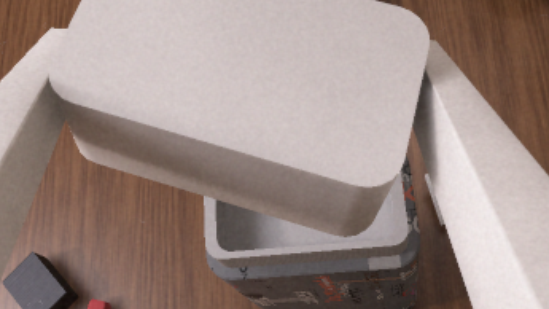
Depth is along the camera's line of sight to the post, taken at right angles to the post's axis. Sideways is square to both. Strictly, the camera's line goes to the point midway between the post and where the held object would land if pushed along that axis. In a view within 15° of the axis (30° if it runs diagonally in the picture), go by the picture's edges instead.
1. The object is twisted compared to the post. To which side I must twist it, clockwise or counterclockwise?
Counterclockwise
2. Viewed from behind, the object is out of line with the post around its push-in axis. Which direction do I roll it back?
Counterclockwise
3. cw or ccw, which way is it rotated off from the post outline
cw
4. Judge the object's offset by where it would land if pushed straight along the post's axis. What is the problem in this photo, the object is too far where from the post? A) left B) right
A
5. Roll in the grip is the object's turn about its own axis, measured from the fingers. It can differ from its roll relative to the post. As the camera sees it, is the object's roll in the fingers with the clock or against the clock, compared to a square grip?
with the clock
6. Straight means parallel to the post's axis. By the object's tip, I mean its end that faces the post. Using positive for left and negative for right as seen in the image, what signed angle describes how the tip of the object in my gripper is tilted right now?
13.1°
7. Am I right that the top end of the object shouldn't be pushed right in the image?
Yes
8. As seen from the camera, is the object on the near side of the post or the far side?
near
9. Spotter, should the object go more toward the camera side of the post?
No
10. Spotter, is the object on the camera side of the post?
Yes
